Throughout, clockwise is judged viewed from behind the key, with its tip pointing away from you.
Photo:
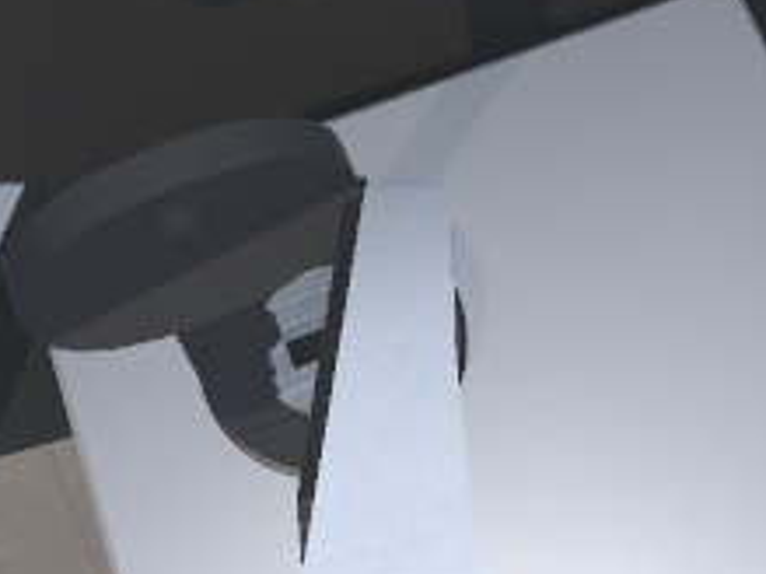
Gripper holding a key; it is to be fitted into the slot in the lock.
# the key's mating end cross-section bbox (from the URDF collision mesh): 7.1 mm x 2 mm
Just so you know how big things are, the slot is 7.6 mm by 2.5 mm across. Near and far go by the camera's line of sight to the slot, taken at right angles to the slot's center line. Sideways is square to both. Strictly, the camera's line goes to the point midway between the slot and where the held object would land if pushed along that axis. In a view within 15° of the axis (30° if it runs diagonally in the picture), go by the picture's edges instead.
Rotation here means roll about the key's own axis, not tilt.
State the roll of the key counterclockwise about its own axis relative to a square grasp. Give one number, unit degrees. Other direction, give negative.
24

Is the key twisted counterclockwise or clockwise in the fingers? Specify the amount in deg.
24 degrees counterclockwise
